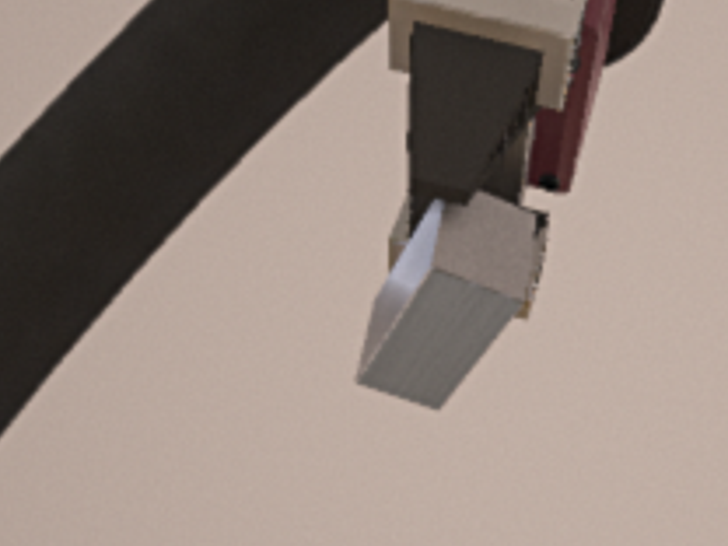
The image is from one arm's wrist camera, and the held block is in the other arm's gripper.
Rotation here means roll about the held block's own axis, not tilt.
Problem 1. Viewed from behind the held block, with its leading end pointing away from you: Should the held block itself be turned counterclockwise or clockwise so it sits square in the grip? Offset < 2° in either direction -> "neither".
clockwise

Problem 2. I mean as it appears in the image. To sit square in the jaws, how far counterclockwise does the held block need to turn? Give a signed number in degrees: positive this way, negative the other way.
20

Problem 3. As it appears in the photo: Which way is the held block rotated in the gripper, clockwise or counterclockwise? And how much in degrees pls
clockwise, 20°

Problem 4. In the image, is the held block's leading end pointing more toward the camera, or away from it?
toward
